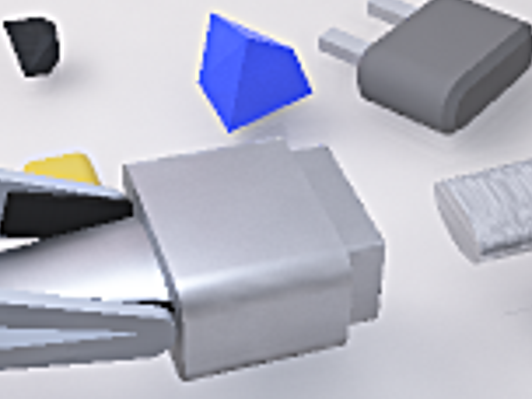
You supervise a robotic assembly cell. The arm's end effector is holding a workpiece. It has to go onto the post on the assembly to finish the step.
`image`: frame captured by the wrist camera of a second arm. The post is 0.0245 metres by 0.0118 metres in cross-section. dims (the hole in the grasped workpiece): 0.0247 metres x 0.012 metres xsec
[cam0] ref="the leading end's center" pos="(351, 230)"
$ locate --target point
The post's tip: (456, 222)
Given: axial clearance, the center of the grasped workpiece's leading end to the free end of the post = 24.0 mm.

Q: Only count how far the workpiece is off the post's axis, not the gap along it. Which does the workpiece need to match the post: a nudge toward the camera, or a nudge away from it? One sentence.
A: It needs a nudge away from the camera.

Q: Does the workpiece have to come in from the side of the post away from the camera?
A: No

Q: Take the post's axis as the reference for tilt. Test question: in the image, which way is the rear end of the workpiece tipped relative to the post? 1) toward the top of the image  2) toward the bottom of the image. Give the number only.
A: 1

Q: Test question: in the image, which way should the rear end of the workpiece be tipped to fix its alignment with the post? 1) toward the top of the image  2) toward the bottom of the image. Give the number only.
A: 2

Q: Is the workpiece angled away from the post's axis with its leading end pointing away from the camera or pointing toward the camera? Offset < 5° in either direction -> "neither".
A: neither

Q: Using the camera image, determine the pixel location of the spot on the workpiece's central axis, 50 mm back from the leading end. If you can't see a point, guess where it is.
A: (111, 279)

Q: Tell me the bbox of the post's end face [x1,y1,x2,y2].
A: [433, 181, 481, 264]

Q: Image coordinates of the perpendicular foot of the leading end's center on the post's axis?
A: (351, 249)

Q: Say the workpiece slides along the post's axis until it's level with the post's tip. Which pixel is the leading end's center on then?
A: (458, 203)

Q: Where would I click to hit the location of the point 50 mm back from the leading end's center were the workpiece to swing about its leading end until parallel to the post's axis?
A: (112, 290)

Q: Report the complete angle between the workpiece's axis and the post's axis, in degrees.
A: 4°
